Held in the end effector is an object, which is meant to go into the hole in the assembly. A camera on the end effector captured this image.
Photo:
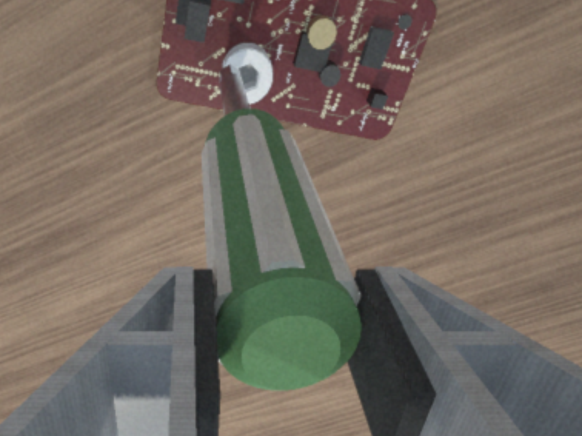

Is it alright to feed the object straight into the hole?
No. Tilt the object's tail end 3° to the left, pivoting on its tip. Roll it 10° clockwise, as seen from its tail end. Move the object 5.3 mm to the right and 1.3 mm toward the bottom of the picture. Then slide it straight in.
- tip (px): (229, 76)
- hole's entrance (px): (247, 77)
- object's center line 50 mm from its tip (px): (242, 136)
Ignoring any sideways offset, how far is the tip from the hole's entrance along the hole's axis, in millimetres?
Unclear when looking along the axis: roughly 1 to 20 mm. A side view would help.
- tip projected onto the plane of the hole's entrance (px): (229, 72)
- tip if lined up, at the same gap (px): (247, 81)
